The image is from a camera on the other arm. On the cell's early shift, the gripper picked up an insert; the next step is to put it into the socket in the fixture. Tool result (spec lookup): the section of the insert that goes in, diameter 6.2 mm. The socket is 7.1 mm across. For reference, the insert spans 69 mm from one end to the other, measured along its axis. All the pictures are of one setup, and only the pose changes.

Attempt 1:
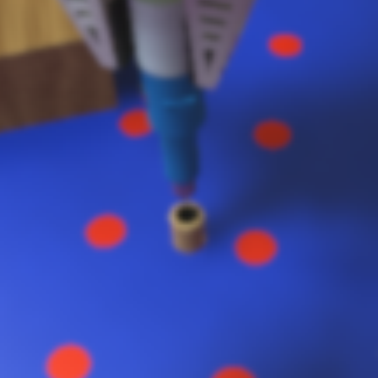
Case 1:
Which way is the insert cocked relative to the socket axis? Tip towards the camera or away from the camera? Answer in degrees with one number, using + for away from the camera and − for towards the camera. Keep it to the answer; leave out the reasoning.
0

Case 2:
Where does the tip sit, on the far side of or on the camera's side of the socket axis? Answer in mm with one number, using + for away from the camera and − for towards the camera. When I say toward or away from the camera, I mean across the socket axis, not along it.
0

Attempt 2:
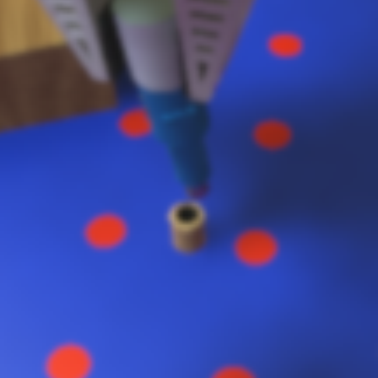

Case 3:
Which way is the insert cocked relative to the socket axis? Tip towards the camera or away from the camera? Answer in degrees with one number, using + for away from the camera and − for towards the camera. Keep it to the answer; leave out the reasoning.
4

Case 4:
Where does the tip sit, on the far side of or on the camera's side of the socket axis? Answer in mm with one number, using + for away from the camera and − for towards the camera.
-2

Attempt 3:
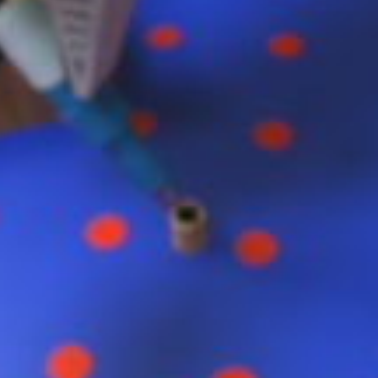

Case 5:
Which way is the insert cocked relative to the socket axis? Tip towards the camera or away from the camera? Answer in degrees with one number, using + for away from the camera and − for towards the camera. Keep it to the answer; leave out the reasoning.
-17

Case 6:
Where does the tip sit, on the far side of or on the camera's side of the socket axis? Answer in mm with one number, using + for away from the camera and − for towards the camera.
-4

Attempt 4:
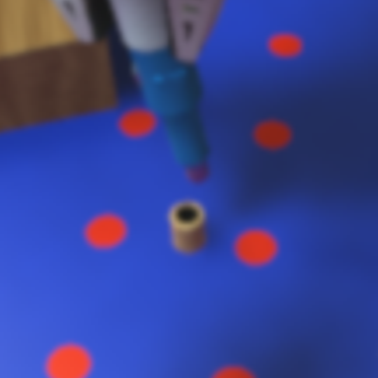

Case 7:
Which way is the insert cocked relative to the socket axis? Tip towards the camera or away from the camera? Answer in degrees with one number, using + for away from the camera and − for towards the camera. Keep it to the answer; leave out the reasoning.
-5

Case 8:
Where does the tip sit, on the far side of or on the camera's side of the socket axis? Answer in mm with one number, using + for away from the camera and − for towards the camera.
3
